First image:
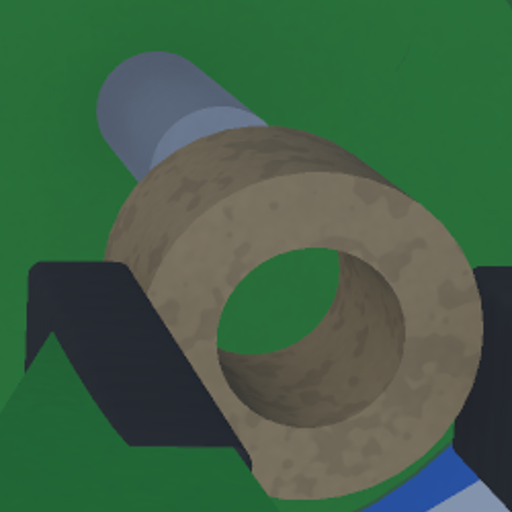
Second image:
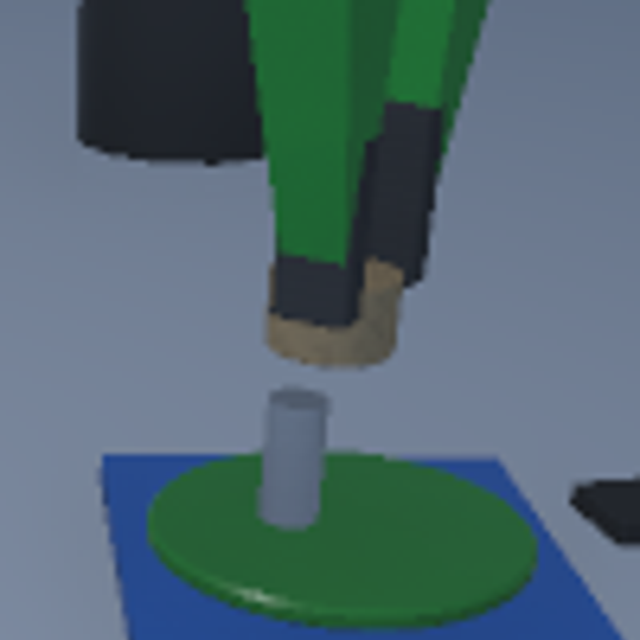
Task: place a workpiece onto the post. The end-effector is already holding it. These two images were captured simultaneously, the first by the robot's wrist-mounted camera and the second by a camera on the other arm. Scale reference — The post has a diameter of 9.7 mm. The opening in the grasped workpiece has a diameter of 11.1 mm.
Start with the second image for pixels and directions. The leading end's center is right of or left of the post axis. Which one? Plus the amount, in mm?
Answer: right, 4.0 mm
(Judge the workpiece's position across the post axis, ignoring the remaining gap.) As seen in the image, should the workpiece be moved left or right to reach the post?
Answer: Left
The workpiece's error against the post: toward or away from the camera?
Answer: Toward
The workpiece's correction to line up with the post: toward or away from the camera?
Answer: Away
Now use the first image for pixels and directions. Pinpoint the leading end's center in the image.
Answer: [255, 274]
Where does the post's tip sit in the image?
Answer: [218, 173]
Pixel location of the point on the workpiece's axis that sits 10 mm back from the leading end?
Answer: [302, 328]
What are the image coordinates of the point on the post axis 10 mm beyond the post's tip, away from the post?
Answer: [259, 214]
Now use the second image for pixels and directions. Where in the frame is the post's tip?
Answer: [298, 398]
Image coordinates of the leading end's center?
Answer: [329, 346]
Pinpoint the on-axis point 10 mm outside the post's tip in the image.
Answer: [304, 336]
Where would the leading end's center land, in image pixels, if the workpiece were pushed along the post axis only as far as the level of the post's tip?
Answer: [323, 404]
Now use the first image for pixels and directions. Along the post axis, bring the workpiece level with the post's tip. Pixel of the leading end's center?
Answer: [218, 231]
